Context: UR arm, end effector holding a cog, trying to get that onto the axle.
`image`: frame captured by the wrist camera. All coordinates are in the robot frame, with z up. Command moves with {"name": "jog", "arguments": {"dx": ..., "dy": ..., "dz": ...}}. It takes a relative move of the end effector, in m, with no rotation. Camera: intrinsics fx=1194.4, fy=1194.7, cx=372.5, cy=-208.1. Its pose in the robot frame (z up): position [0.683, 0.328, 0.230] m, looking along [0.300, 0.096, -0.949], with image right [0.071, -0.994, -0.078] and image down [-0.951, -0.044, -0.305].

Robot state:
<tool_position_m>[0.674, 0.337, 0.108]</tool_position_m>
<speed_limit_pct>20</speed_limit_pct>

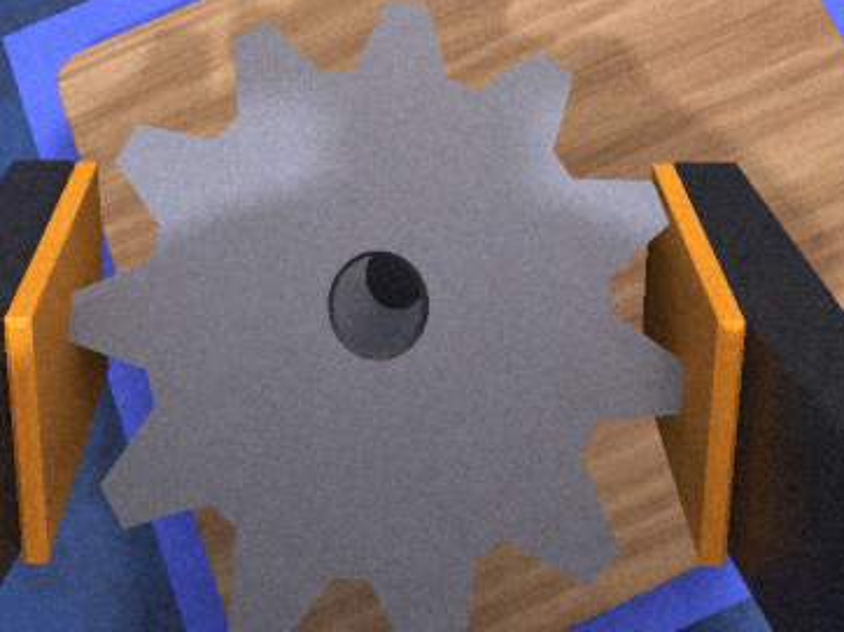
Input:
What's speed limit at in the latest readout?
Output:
20%
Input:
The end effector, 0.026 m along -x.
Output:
{"name": "jog", "arguments": {"dx": -0.026, "dy": 0.000, "dz": 0.000}}
